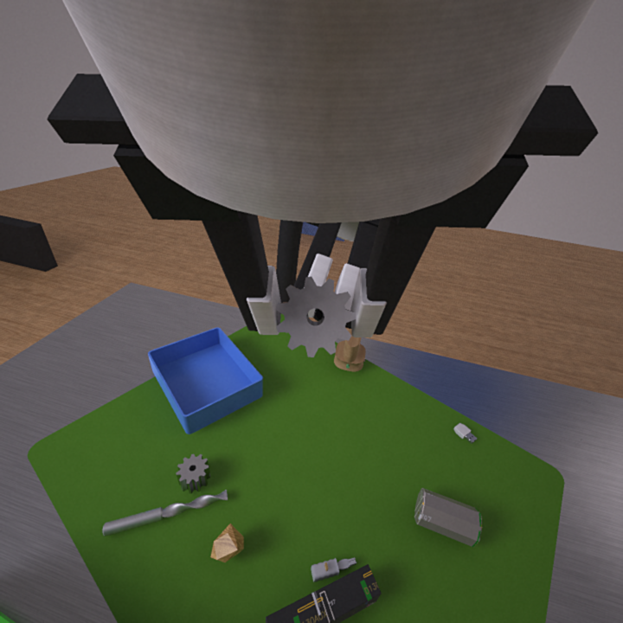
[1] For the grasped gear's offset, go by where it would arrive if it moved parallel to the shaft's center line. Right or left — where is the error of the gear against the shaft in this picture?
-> Left
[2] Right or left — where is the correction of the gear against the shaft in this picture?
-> Right
